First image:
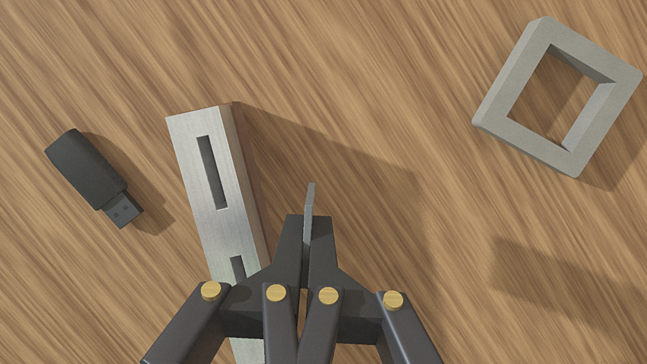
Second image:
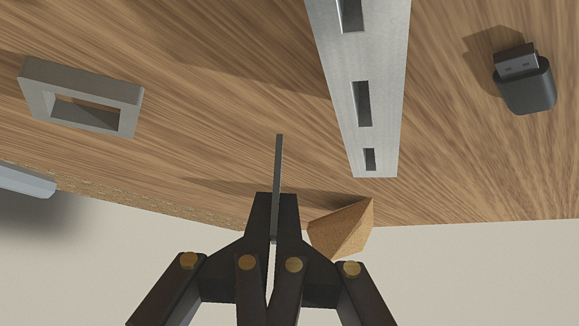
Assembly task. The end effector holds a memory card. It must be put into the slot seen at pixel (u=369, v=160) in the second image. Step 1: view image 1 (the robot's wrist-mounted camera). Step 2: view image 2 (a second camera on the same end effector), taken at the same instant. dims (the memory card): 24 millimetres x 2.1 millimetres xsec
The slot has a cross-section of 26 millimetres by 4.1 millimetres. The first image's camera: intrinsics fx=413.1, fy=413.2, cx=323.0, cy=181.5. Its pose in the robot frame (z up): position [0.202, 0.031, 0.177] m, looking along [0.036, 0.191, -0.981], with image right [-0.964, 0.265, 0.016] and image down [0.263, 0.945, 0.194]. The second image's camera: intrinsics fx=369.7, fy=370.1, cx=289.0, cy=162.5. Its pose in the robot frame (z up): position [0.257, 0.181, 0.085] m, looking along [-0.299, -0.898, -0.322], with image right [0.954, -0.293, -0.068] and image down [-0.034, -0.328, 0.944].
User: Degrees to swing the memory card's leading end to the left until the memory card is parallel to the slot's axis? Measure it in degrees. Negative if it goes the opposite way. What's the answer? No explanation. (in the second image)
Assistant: -1
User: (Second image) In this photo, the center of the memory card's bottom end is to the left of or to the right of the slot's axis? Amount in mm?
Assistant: left, 33 mm
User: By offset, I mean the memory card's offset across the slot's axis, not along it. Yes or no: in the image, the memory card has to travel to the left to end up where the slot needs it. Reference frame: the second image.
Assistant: No
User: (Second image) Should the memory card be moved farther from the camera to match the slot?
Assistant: Yes
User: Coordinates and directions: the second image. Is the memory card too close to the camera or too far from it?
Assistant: Too close
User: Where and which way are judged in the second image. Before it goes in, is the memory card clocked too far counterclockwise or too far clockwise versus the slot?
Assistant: clockwise
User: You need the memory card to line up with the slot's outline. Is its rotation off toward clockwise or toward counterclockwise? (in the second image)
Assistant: It's off toward clockwise.
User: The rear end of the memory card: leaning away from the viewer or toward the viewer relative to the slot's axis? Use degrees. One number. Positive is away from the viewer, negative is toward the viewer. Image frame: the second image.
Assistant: 1
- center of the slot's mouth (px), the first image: [212, 173]
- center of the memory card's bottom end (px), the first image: [310, 216]
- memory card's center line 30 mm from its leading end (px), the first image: [306, 245]
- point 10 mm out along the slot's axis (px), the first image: [204, 178]
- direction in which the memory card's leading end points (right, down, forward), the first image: [0.00, -0.19, 0.98]
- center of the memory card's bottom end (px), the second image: [279, 147]
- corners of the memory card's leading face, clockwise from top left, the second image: [276, 133], [283, 133], [282, 158], [276, 158]
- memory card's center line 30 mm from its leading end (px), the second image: [274, 234]
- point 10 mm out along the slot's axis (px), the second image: [369, 185]
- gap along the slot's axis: 2 mm
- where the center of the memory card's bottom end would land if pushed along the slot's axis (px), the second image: [280, 141]
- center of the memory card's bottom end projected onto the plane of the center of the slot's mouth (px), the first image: [310, 214]
